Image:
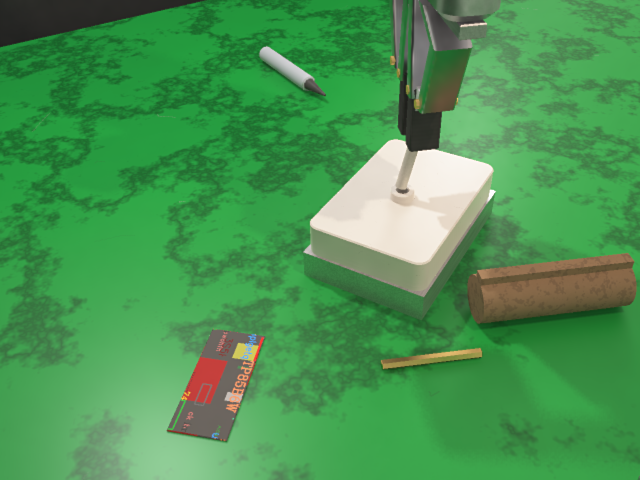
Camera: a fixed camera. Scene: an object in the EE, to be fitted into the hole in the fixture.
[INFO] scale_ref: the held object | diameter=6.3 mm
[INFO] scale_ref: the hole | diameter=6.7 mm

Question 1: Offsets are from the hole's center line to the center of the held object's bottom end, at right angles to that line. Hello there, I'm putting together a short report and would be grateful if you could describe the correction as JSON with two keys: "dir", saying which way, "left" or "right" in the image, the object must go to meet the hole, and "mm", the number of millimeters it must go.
{"dir": "right", "mm": 1}
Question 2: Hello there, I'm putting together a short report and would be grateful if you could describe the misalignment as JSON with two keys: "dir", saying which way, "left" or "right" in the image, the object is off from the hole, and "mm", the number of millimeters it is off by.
{"dir": "left", "mm": 1}
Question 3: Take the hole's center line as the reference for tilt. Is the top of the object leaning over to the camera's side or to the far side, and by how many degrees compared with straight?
To the far side, 6 degrees.
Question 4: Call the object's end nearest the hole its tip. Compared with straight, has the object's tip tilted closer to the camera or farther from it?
Closer to the camera.
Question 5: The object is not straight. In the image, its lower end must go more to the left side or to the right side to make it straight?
right
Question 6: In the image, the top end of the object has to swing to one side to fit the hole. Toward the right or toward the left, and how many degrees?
Toward the left, 12°
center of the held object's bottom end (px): [400, 186]
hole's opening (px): [402, 189]
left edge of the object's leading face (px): [395, 185]
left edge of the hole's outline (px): [396, 189]
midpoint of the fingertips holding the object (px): [417, 137]
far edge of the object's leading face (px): [400, 183]
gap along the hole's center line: 0.2 cm
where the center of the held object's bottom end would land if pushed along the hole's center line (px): [400, 189]
